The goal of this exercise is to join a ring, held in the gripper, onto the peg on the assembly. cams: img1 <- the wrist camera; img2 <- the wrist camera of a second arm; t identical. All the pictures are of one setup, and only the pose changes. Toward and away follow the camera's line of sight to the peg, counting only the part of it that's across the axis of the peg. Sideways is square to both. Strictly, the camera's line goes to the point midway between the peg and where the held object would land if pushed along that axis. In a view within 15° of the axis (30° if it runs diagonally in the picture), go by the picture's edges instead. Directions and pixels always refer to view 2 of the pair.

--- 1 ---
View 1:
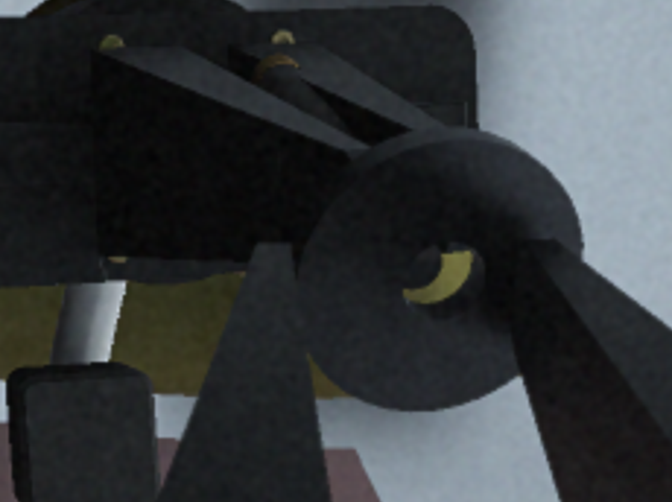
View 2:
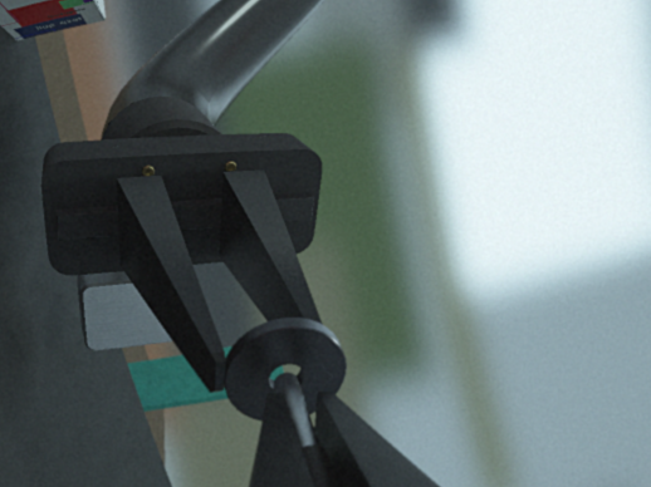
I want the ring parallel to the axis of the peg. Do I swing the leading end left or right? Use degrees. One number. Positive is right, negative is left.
0

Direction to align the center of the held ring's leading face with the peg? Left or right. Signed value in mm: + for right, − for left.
-1

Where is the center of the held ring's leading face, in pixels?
(286, 378)

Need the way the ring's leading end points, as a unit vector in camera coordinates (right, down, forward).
[0.13, 0.39, -0.91]

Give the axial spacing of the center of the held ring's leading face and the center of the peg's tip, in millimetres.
2

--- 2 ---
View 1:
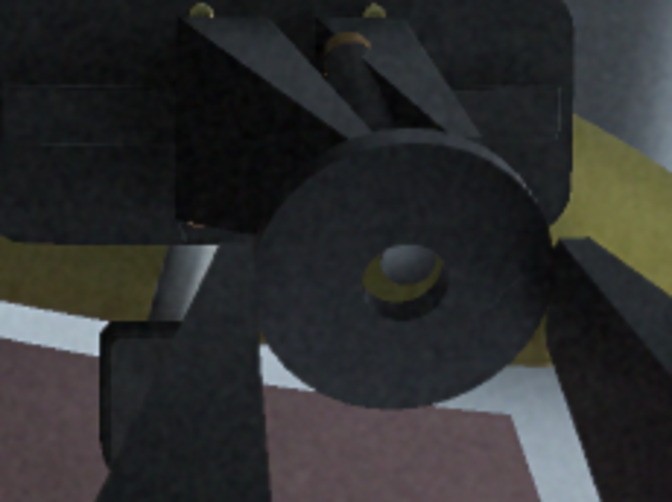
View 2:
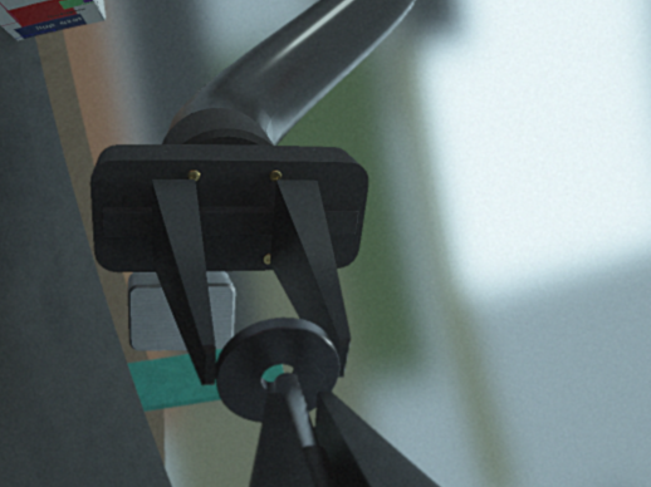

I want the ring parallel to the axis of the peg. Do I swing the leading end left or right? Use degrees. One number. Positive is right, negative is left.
0

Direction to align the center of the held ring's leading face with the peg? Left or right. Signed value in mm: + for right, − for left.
+1

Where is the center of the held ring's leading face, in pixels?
(279, 378)

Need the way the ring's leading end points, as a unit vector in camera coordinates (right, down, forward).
[0.12, 0.39, -0.91]

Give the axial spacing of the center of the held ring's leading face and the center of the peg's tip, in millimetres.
2

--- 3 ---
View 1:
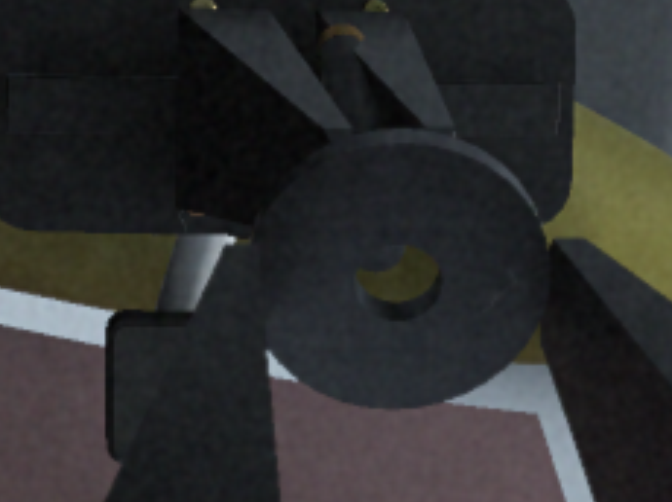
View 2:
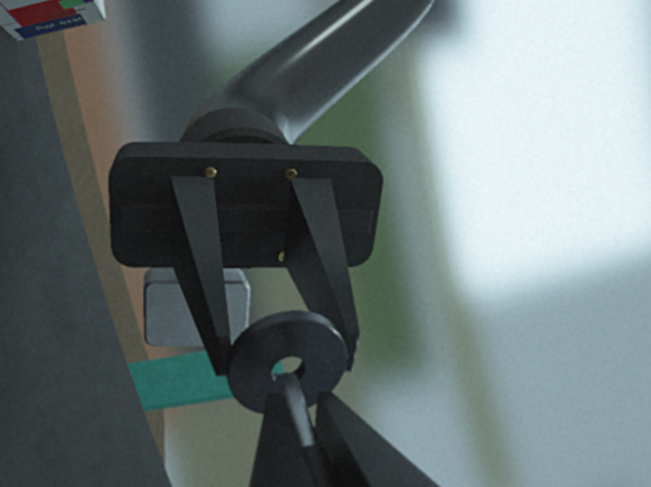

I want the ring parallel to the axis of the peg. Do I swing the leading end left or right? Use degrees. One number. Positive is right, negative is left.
-3

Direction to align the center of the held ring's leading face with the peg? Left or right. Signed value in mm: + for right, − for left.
-2

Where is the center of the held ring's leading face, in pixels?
(289, 371)

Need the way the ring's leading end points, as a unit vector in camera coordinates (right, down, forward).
[0.18, 0.40, -0.90]

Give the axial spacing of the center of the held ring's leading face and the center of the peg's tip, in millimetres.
4

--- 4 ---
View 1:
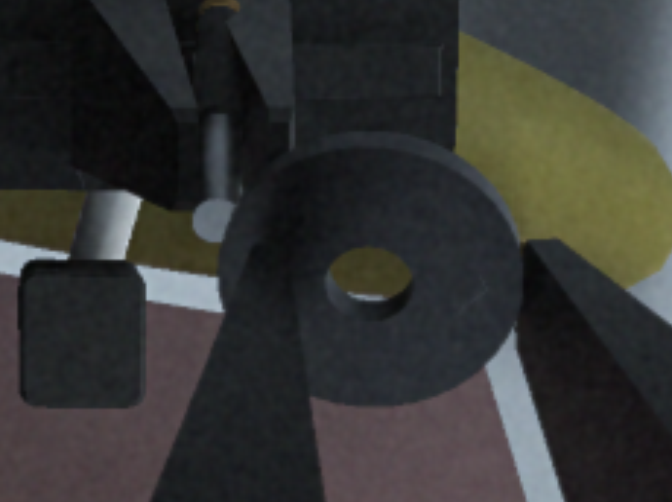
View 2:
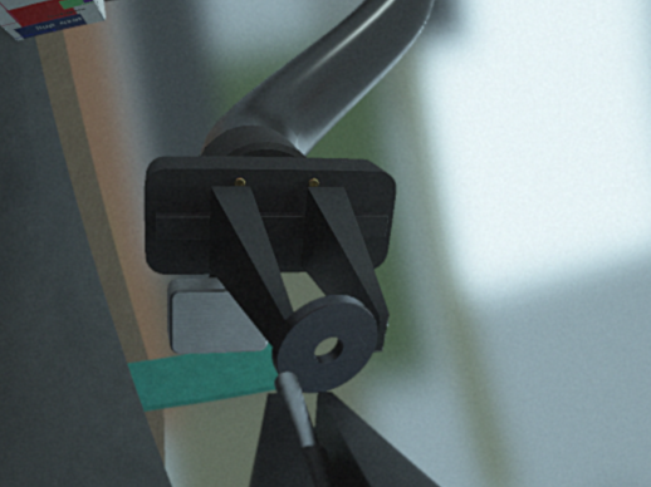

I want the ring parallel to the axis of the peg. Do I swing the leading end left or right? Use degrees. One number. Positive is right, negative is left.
-9

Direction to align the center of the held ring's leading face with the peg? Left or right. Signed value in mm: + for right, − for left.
-14

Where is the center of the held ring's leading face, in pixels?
(329, 350)

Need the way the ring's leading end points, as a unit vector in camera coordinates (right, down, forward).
[0.28, 0.39, -0.88]

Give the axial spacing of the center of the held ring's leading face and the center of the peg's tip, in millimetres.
17
